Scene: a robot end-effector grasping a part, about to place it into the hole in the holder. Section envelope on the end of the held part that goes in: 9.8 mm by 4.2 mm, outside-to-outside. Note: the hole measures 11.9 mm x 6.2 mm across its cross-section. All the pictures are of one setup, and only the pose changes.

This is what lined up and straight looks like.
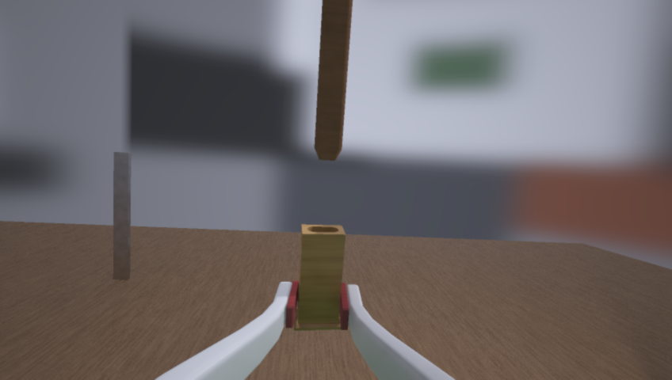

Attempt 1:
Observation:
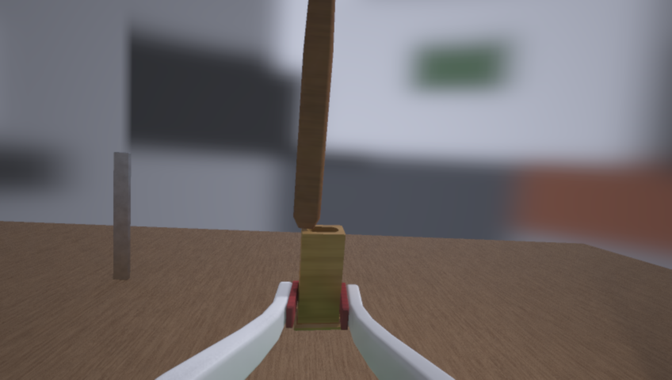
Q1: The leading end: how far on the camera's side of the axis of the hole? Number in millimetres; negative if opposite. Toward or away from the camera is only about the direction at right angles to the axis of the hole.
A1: 0.8
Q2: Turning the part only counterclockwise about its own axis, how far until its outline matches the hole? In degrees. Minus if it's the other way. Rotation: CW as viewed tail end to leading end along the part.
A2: 8

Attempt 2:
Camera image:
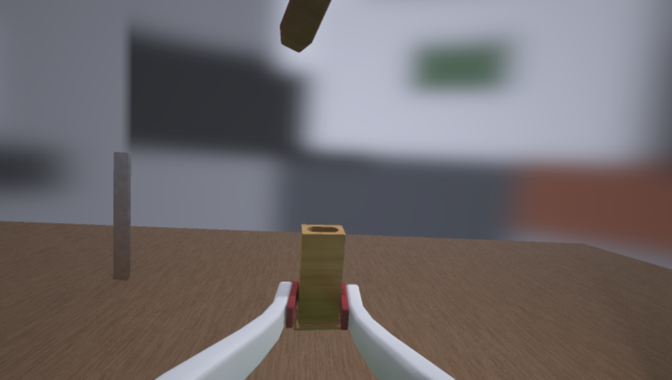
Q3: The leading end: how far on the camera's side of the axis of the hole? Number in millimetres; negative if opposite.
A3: 14.3
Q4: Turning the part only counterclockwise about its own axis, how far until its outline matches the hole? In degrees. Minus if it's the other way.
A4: -7

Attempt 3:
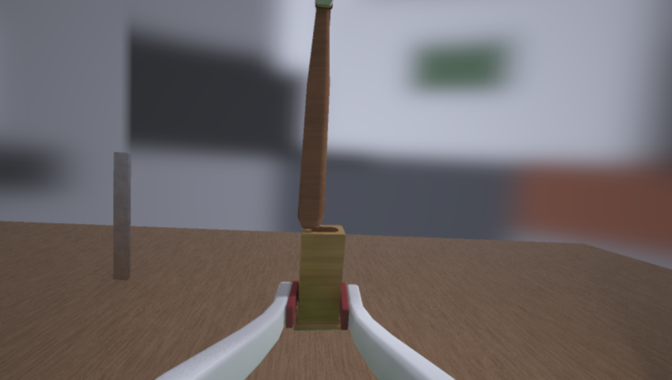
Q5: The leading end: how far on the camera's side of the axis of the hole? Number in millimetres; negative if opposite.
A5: 2.8
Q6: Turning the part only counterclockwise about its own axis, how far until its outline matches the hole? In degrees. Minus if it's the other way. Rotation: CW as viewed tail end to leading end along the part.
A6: 16

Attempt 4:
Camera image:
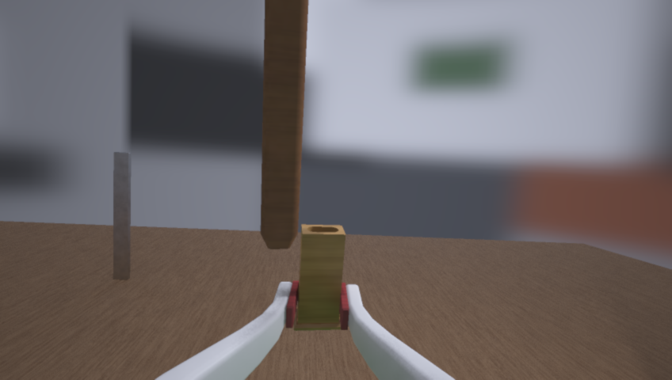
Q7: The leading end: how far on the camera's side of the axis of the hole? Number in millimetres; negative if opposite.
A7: 31.7
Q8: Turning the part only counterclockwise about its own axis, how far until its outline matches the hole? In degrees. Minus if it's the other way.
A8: -5
